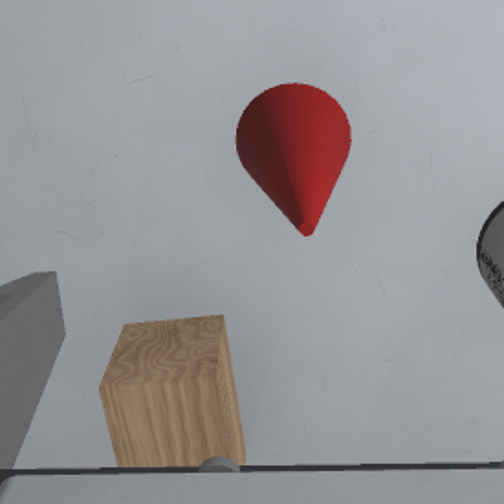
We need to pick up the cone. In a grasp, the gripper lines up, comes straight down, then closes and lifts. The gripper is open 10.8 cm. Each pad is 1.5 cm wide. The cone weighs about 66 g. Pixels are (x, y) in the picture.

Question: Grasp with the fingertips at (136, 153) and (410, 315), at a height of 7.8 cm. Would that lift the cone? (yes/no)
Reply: no
